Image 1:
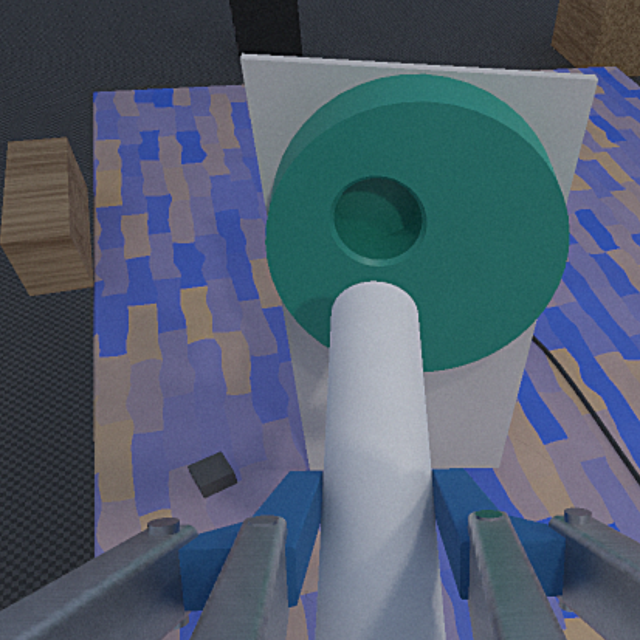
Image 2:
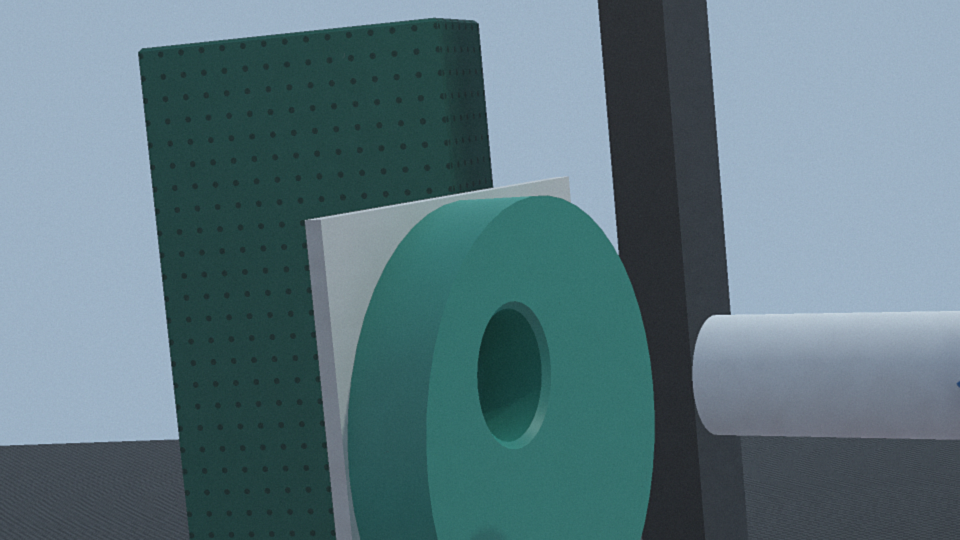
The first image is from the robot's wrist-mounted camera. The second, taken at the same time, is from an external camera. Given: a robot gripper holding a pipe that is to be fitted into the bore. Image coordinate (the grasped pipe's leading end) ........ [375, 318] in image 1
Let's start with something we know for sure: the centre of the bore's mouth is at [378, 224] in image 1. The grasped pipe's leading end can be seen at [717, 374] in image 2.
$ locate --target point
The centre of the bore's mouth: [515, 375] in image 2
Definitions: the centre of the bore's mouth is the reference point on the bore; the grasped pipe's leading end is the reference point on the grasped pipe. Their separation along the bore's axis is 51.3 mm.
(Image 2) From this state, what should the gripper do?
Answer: It's lined up and straight, so slide it straight in.
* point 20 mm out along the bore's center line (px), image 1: [379, 257]
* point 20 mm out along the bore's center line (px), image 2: [592, 375]
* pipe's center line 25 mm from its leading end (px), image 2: [827, 375]
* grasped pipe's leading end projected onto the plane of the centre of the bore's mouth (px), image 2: [511, 374]
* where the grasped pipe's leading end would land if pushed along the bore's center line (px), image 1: [373, 222]
